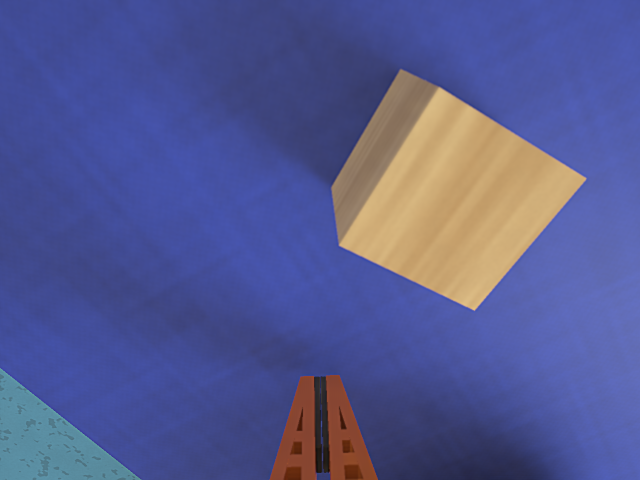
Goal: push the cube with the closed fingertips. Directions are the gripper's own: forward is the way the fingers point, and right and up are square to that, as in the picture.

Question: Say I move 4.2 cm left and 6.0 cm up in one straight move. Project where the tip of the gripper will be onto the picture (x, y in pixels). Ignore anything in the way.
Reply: [141, 210]

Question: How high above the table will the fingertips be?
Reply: 0.9 cm

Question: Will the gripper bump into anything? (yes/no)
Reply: no

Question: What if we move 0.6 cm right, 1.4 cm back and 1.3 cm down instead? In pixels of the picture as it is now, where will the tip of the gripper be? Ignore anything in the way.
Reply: [344, 458]

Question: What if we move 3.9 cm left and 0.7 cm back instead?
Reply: [187, 410]
